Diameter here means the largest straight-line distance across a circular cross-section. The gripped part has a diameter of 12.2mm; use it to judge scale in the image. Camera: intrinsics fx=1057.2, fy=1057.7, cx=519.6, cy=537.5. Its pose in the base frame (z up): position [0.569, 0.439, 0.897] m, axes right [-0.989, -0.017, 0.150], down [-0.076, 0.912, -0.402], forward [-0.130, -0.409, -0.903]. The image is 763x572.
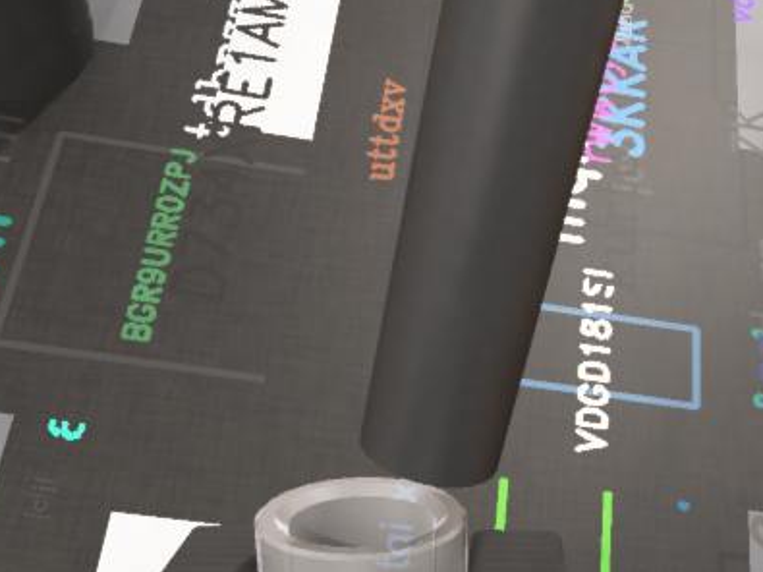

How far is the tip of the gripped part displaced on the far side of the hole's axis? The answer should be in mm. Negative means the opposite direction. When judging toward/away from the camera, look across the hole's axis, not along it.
1
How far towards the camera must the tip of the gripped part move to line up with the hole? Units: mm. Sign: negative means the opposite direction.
1
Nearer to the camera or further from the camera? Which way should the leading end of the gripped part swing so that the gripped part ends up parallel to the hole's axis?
Nearer
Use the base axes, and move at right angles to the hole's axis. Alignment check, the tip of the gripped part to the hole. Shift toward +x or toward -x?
+x
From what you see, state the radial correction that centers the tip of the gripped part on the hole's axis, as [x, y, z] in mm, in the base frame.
[6.0, 1.0, 0.1]
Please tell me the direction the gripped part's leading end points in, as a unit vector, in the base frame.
[0.11, 0.54, -0.83]
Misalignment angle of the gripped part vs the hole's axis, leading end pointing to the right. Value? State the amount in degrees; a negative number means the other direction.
-12
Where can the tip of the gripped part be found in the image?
[429, 450]
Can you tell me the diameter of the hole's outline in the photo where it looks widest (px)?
149 px
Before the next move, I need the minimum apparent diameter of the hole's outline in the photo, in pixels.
56 px
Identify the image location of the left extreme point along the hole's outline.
[286, 514]
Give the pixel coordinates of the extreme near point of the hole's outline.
[360, 542]
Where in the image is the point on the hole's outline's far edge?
[363, 486]
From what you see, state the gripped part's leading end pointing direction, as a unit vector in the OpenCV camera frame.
[-0.24, 0.82, 0.51]
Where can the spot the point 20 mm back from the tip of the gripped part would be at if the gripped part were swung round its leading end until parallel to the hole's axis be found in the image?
[426, 210]
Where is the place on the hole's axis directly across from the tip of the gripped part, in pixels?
[359, 453]
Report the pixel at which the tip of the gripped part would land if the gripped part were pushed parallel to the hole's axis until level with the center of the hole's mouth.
[430, 508]
